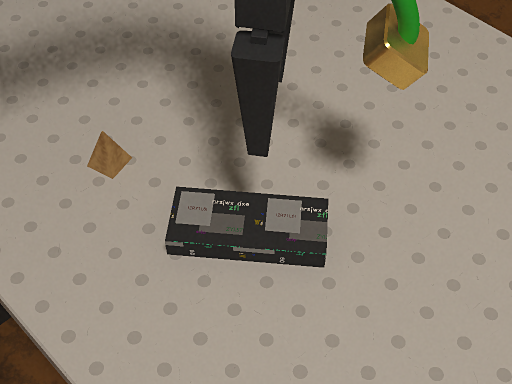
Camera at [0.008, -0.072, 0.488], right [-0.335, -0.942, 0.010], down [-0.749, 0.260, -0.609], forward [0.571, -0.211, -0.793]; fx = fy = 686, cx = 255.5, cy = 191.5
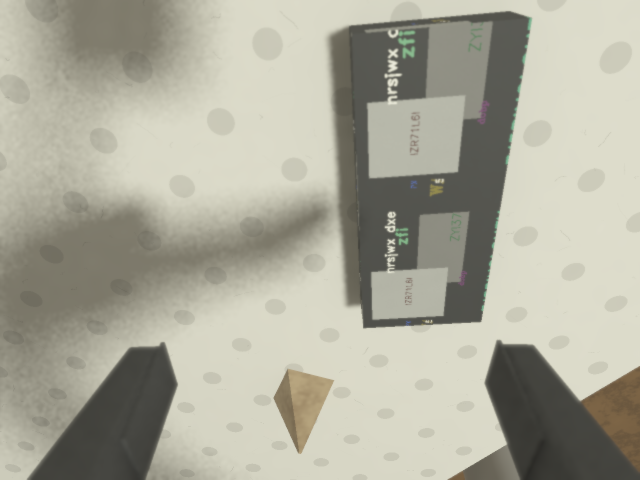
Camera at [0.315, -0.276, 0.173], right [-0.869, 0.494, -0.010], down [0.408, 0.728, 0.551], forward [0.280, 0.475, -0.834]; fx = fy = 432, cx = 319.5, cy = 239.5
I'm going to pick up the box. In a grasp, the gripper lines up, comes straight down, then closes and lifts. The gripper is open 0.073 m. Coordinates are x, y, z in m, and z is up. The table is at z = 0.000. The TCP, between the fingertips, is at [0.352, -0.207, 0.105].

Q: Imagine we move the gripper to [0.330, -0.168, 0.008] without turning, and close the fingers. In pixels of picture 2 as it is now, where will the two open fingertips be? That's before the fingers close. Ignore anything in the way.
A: [331, 227] and [495, 225]

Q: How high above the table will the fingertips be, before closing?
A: 0.008 m

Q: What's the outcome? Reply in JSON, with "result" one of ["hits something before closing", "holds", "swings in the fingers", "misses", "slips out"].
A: {"result": "holds"}
